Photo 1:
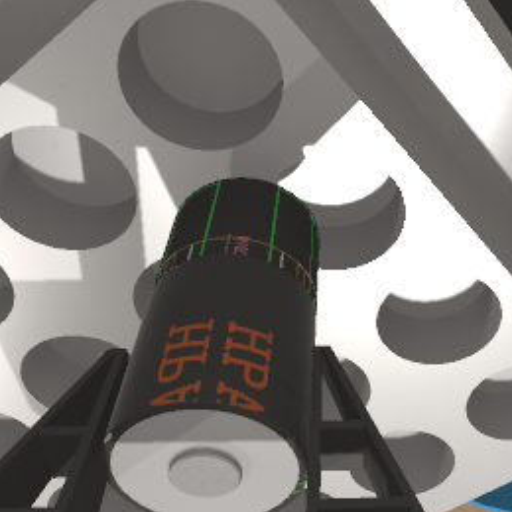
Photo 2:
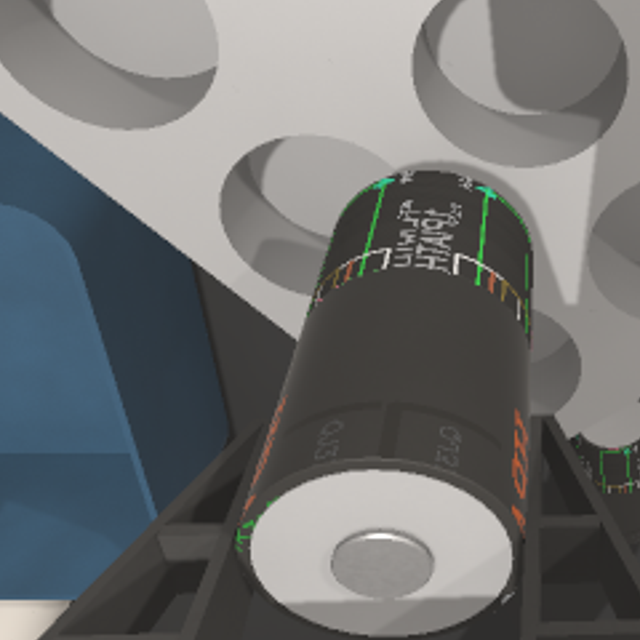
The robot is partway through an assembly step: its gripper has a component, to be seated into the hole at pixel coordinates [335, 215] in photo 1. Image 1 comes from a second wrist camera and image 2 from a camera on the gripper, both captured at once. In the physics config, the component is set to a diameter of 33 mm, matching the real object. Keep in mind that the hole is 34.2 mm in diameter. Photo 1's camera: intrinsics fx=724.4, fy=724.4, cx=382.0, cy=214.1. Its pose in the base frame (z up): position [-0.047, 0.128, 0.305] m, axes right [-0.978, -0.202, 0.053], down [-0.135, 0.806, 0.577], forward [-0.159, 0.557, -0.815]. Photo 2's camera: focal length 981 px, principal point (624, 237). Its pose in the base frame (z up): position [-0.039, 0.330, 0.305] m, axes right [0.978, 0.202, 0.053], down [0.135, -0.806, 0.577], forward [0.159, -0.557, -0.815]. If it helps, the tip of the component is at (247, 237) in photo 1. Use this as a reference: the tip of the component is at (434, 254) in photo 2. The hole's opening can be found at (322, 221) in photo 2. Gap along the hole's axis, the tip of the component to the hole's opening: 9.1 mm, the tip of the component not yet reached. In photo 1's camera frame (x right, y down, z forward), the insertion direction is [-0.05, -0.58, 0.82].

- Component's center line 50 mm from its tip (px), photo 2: (395, 486)
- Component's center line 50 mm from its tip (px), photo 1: (215, 414)
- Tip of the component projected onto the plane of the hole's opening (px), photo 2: (439, 223)
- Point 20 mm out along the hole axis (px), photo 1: (335, 268)
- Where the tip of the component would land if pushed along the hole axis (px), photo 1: (251, 214)

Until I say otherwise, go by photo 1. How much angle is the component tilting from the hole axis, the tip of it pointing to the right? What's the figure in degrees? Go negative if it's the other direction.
+1
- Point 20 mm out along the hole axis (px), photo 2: (297, 293)

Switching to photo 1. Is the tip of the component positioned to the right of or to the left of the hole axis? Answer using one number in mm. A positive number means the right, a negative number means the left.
-19.9

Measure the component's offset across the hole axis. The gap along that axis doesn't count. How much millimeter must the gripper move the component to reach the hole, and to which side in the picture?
19.9 mm to the right
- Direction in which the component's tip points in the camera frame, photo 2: [-0.06, -0.56, 0.82]
